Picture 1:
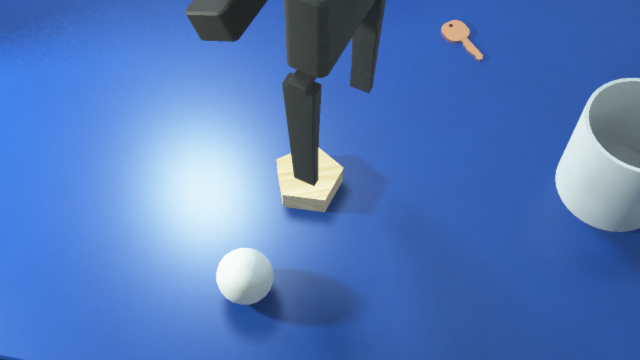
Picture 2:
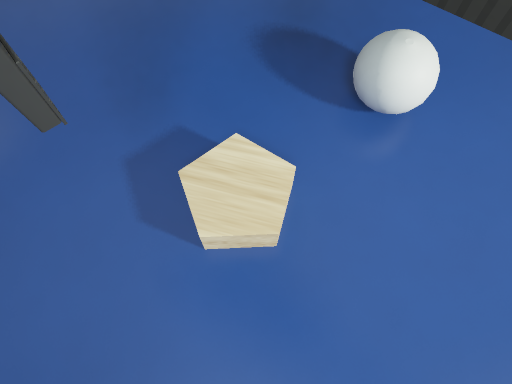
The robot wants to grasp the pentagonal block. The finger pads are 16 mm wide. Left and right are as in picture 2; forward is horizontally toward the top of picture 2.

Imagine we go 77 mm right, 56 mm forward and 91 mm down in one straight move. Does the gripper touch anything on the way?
Yes
